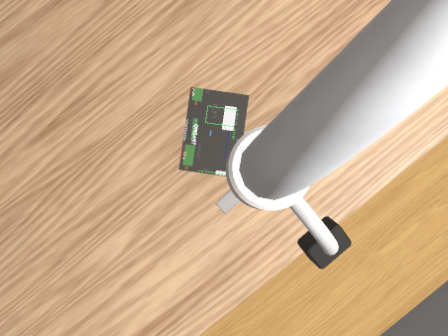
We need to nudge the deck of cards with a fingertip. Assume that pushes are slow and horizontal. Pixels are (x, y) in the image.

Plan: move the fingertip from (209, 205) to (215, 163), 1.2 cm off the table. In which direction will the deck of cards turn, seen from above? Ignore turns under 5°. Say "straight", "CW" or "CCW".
straight
